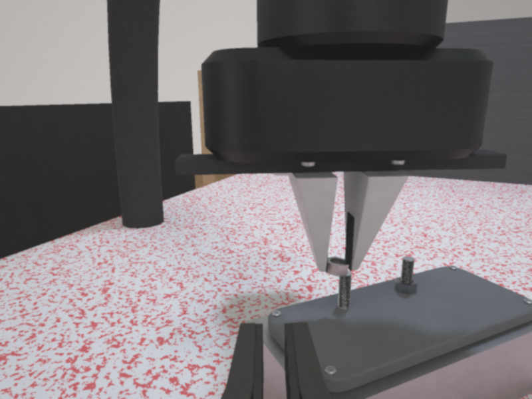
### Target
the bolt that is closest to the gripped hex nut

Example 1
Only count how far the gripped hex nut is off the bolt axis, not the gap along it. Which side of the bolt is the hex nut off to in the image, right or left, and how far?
Left, 4 mm
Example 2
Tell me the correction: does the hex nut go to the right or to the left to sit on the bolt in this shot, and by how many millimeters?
To the right, 4 millimeters
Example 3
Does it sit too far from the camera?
No.
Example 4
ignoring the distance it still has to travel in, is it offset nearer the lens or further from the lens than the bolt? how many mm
nearer the lens, 8 mm
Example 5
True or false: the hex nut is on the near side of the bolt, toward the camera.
True
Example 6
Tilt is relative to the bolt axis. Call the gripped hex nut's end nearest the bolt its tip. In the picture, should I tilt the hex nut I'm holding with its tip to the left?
No
